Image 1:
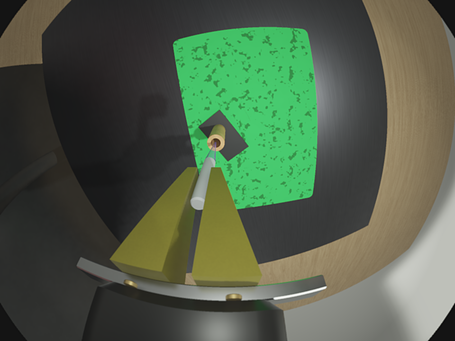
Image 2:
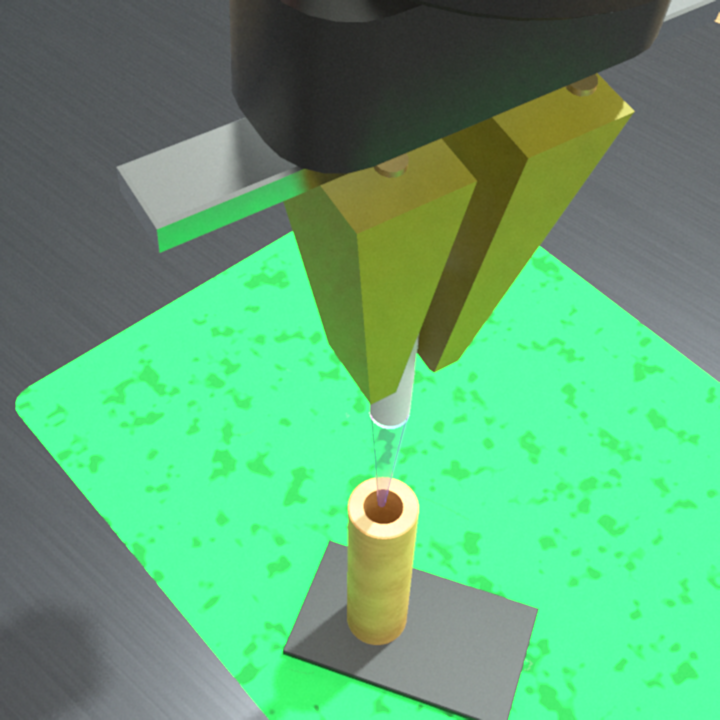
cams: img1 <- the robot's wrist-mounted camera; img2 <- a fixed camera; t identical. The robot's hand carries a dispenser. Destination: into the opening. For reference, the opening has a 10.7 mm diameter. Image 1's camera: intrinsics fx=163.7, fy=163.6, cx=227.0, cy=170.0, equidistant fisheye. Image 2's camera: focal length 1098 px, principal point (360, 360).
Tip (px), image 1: (215, 142)
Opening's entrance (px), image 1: (215, 143)
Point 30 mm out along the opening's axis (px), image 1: (213, 152)
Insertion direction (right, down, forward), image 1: [0.00, -0.43, 0.90]
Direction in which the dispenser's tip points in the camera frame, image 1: [0.03, -0.48, 0.87]
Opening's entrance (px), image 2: (383, 506)
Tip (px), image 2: (381, 503)
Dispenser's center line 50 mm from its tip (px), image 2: (390, 403)
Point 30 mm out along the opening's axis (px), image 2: (387, 443)
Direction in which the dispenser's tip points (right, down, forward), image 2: [-0.02, 0.56, 0.83]
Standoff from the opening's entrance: 1 mm
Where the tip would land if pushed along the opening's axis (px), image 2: (381, 505)
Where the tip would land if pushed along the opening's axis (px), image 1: (215, 142)

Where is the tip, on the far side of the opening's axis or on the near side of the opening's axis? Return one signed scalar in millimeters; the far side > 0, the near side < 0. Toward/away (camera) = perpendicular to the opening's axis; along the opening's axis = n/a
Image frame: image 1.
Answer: 0

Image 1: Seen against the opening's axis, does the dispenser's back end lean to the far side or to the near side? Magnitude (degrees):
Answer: Far side, 4°

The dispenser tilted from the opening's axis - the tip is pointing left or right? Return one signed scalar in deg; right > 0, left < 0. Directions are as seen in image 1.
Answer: 1

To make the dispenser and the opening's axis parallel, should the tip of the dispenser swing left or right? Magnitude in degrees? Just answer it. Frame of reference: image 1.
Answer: Left, 1°

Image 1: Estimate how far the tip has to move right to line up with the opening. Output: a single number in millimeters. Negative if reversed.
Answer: 0

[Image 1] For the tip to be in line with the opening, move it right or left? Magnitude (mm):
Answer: 0 mm

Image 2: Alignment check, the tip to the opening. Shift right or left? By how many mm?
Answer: Right, 1 mm

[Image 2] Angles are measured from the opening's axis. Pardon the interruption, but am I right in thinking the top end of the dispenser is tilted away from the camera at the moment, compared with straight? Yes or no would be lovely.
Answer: No
